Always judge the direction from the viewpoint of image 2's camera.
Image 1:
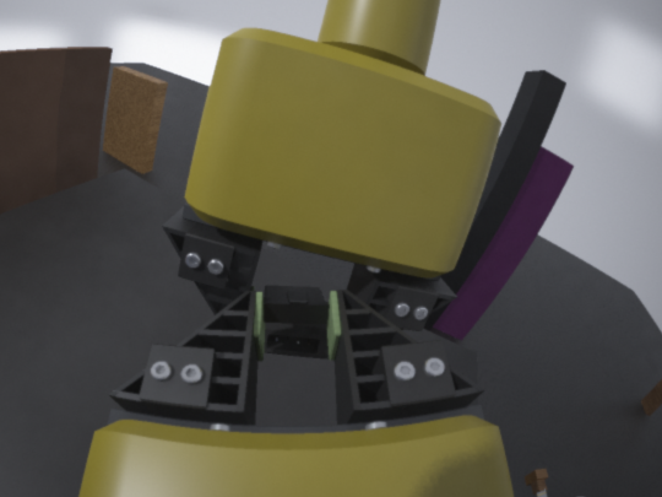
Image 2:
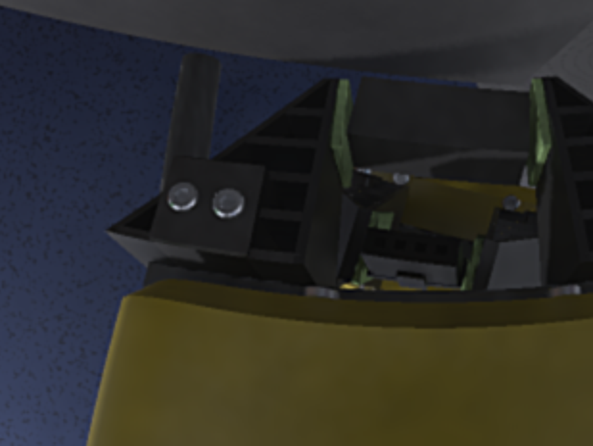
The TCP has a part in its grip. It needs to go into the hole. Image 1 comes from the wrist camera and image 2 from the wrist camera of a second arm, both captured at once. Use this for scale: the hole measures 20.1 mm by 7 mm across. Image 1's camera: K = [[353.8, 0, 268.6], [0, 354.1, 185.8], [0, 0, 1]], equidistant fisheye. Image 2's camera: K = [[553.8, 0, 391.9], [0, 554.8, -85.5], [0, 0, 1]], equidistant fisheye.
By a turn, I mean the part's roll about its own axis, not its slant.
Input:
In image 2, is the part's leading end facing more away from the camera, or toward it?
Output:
toward
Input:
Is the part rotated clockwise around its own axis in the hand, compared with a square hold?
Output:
no
